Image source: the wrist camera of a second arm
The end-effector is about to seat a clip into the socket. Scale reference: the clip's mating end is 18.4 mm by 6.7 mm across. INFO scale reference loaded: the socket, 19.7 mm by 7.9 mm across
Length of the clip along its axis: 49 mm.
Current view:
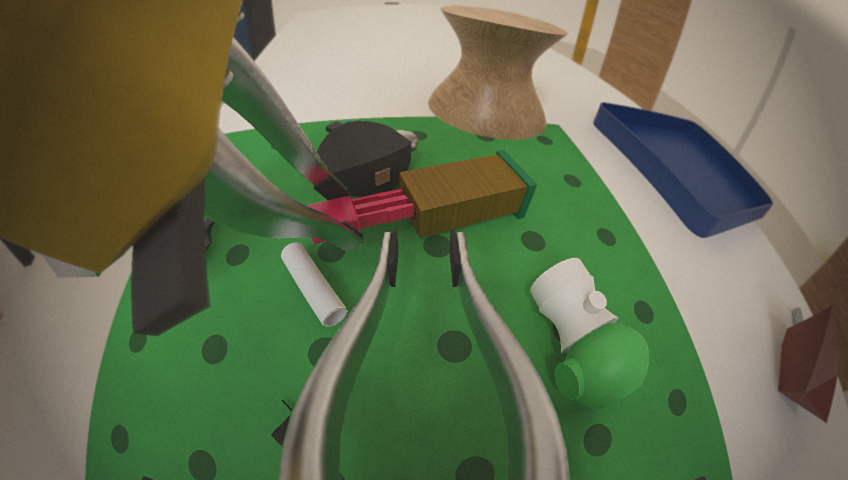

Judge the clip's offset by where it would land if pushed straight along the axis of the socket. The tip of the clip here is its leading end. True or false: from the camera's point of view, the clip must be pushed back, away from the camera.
True
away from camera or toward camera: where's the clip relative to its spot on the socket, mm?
toward camera, 4.8 mm
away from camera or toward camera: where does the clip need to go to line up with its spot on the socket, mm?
away from camera, 4.8 mm
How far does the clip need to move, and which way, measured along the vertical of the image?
1.2 mm toward the bottom
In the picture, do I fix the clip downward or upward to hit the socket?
Fix it downward in the picture.
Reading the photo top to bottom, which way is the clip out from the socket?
Toward the top
